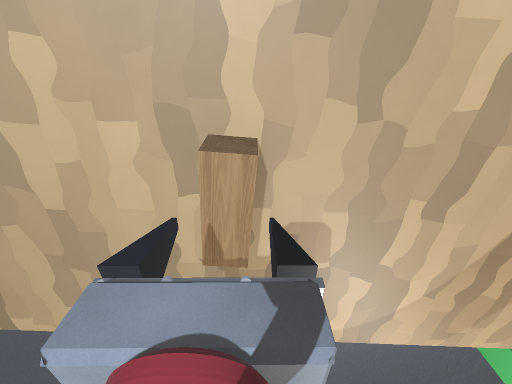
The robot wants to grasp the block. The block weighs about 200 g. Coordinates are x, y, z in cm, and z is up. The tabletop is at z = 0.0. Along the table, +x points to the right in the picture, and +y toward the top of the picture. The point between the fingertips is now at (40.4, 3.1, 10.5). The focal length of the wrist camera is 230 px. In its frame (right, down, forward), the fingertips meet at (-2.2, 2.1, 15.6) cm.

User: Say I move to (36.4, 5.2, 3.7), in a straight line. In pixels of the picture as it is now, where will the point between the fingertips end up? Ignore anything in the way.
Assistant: (184, 157)

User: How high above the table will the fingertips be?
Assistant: 3.7 cm

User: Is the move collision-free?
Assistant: No
